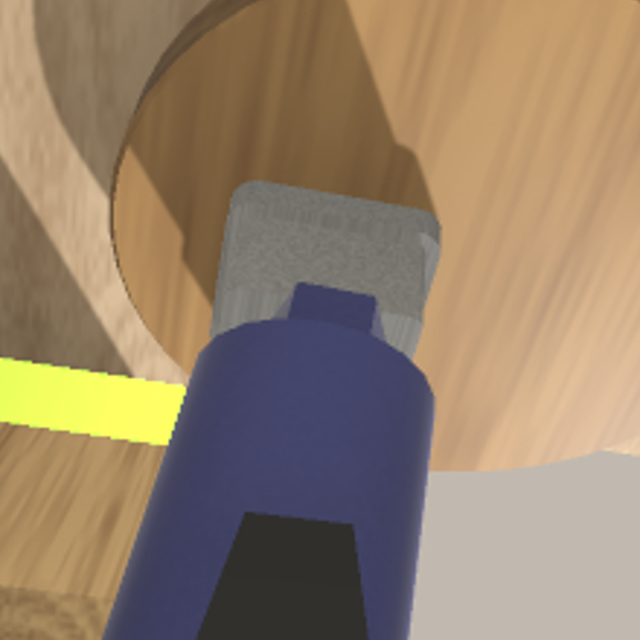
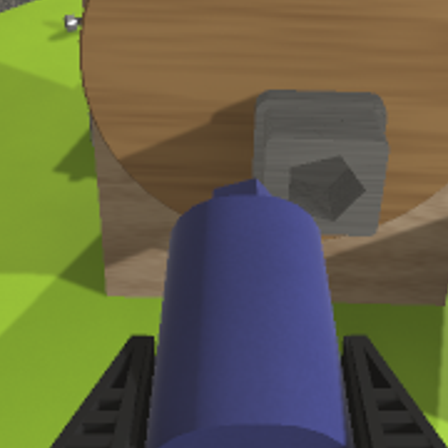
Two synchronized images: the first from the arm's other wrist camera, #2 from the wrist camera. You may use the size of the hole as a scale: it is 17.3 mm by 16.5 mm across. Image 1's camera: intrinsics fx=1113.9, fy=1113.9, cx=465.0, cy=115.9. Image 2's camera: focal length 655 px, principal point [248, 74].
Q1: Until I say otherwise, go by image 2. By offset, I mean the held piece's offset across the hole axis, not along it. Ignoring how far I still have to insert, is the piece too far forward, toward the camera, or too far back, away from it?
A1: It's too far forward.

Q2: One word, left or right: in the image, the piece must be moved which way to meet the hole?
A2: right

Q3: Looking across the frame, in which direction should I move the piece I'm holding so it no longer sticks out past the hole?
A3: To the right.

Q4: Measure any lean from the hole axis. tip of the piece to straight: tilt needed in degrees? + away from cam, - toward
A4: +4°

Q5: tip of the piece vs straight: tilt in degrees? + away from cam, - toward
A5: -4°

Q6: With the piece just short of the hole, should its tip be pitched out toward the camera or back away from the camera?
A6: Back away from the camera
